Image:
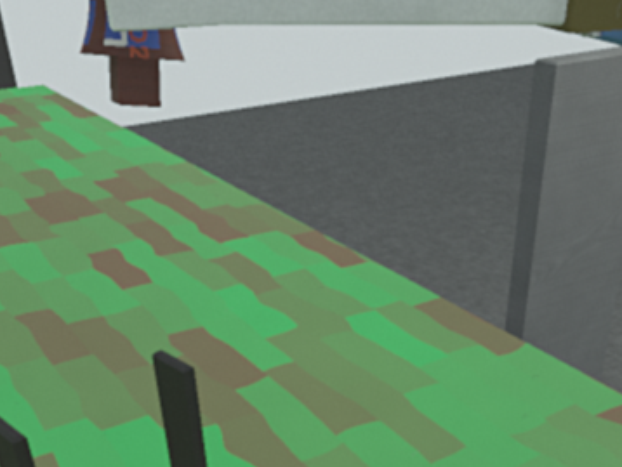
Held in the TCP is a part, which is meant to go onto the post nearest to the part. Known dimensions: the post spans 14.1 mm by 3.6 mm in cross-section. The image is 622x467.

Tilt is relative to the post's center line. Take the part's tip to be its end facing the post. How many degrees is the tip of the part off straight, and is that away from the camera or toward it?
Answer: 9.0°, toward the camera
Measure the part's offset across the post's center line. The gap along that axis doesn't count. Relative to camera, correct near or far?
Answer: Near
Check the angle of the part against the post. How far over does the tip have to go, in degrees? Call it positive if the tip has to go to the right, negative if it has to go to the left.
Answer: +6.8°
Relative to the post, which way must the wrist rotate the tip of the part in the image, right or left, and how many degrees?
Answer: Right, 6.8 degrees
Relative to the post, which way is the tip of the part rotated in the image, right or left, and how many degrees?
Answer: Left, 6.8 degrees
